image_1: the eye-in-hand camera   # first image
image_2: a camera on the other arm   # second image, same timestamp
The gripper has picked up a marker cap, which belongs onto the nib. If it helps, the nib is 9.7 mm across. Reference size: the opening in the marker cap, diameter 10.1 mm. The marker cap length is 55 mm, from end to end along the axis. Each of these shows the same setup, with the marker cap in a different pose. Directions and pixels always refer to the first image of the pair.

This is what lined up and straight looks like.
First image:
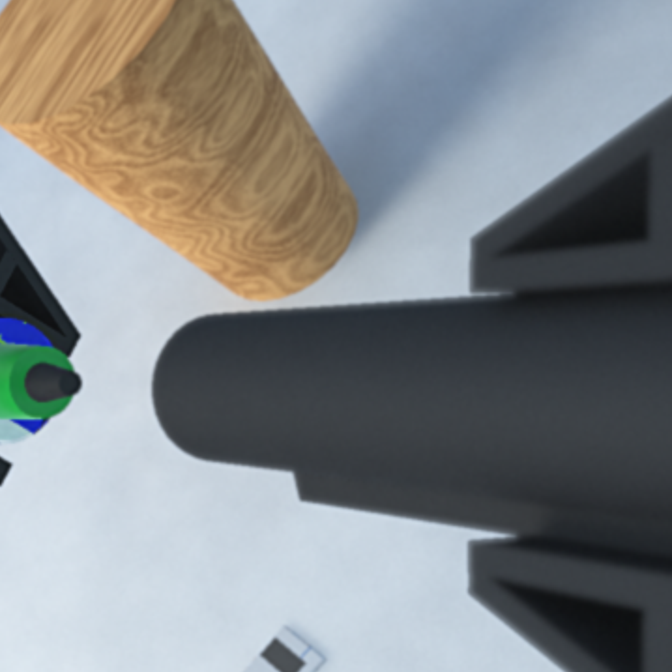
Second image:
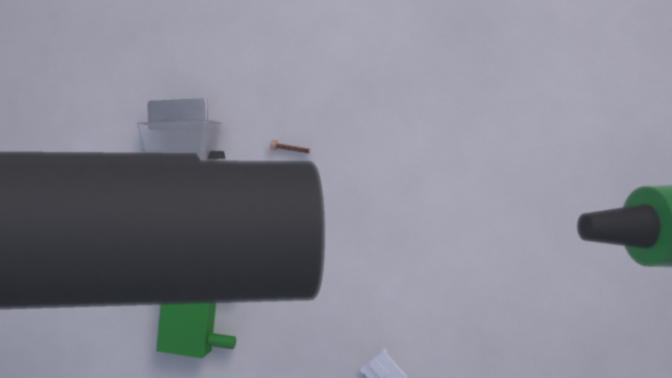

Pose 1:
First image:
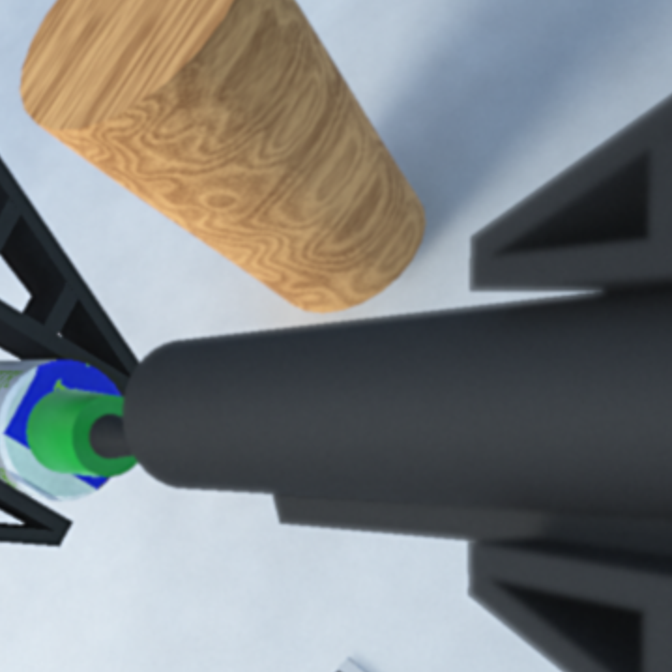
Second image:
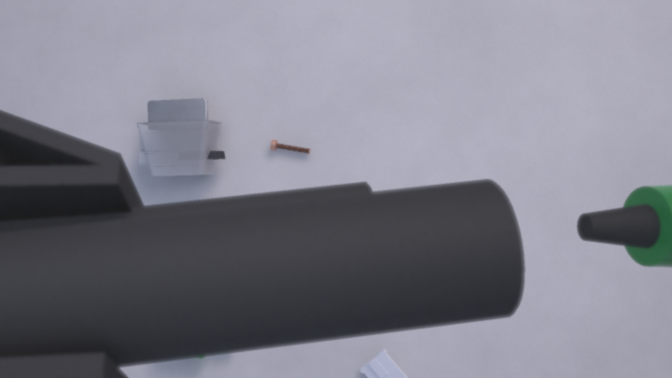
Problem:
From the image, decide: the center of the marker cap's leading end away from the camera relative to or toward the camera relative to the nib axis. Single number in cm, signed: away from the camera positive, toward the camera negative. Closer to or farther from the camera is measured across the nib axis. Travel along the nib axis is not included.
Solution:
-0.2
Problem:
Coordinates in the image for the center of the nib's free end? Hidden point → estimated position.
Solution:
[143, 440]
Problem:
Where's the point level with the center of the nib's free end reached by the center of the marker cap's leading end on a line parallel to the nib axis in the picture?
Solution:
[125, 410]

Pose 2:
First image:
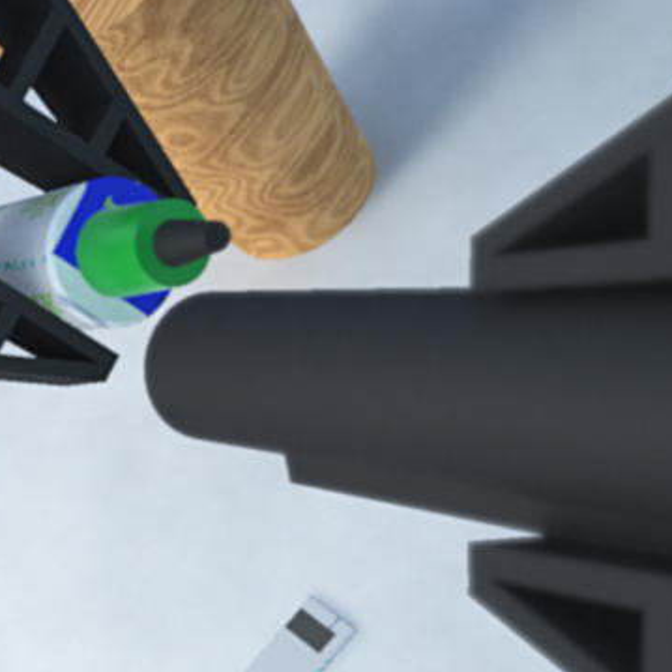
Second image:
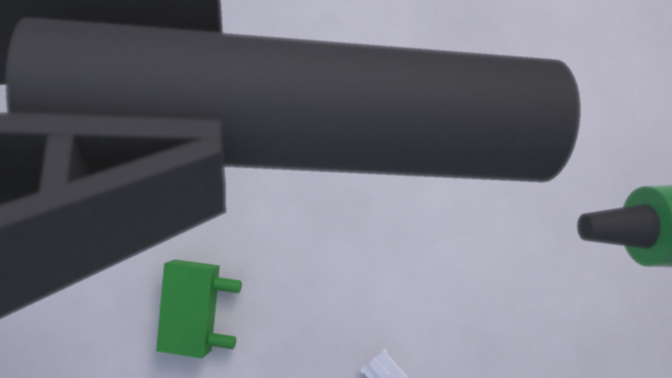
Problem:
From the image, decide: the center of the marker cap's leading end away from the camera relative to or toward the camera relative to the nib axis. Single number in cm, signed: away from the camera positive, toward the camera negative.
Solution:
-0.3
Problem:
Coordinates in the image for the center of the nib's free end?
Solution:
[217, 236]
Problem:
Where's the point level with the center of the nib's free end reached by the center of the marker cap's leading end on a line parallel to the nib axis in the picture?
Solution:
[196, 365]

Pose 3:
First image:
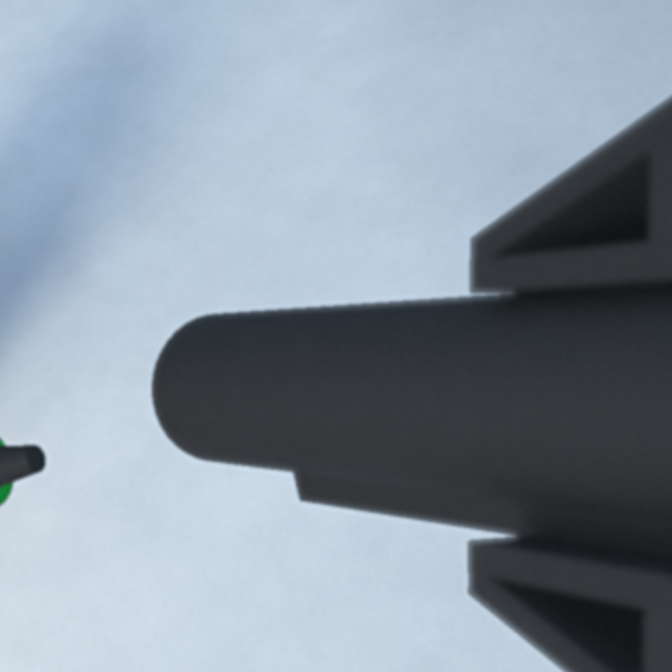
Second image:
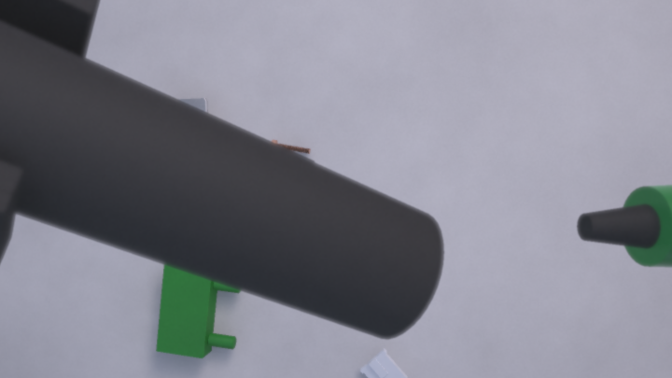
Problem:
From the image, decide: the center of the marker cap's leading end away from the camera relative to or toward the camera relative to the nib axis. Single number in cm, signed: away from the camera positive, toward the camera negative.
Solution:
0.4
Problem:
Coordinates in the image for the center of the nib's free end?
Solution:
[36, 458]
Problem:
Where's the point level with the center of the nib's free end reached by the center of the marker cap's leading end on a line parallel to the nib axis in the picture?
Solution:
[52, 423]
